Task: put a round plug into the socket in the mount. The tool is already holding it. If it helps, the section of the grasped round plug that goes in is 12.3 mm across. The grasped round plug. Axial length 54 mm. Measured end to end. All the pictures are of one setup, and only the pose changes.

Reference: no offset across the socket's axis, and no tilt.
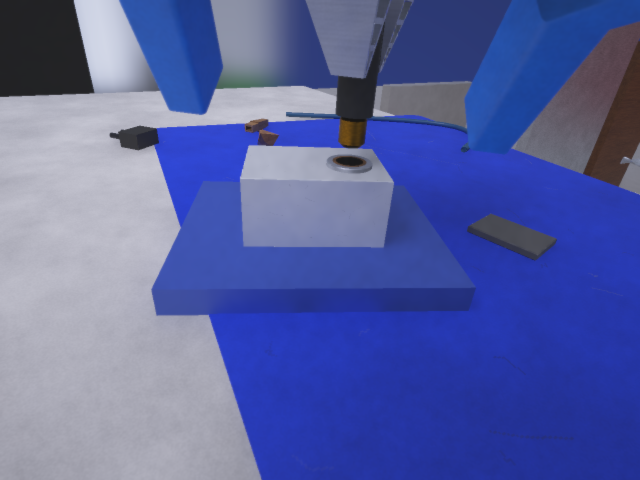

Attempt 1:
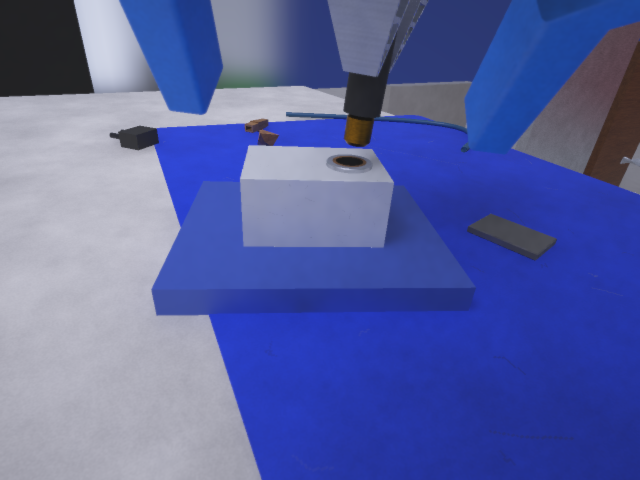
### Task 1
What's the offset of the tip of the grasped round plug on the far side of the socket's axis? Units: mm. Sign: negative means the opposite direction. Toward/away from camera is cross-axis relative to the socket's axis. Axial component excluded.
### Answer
+0.3
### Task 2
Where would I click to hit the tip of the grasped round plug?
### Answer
(356, 144)
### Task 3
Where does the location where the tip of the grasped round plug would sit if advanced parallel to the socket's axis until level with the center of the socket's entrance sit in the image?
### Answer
(354, 161)
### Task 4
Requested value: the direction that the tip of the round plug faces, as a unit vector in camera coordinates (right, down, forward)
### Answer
[-0.13, 0.86, 0.49]

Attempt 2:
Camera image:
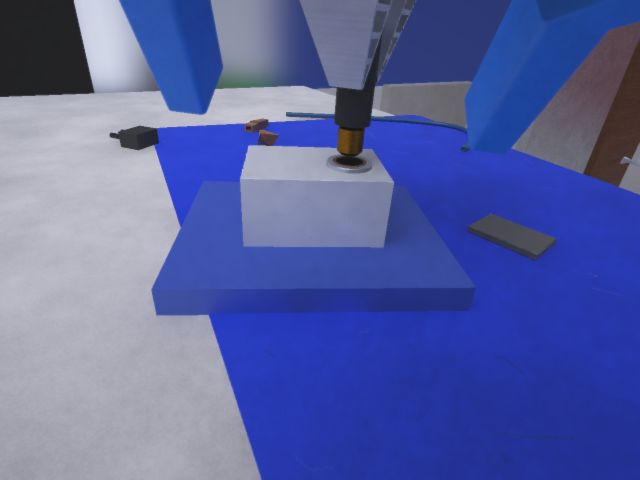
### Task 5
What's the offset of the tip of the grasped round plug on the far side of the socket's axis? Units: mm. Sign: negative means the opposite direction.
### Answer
+3.4
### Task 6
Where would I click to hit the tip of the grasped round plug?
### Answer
(349, 153)
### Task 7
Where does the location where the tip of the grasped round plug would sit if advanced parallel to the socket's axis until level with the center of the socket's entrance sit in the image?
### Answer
(348, 158)
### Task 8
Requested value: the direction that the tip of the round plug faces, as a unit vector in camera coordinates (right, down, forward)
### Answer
[-0.06, 0.87, 0.50]
